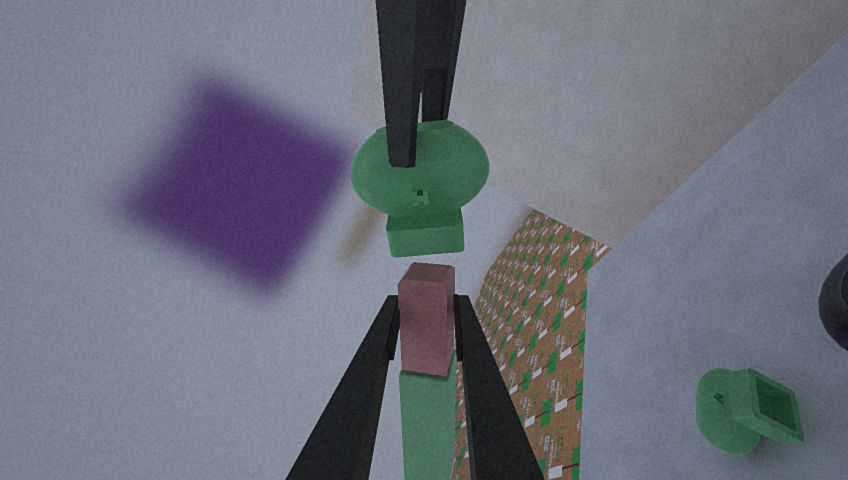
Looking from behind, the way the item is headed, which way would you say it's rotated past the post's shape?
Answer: Counterclockwise.

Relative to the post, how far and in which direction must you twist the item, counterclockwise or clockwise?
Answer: Twist it 13° clockwise.

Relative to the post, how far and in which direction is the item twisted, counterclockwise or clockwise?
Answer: It's twisted 13° counterclockwise.

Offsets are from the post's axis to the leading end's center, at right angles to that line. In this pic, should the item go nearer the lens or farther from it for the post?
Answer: Nearer

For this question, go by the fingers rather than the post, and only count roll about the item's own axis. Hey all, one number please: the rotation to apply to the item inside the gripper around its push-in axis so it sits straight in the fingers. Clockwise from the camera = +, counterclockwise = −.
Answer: 19°

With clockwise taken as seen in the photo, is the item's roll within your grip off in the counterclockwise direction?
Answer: Yes

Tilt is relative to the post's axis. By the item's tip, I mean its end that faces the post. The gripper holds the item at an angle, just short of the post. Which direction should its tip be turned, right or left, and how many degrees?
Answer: Left, 5 degrees

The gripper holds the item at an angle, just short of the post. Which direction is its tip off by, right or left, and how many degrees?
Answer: Right, 5 degrees

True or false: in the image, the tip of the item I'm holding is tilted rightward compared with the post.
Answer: True

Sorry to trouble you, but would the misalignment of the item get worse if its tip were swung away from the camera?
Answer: Yes

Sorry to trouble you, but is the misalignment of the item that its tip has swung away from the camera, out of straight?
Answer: Yes

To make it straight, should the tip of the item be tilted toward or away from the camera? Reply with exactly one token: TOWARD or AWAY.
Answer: TOWARD
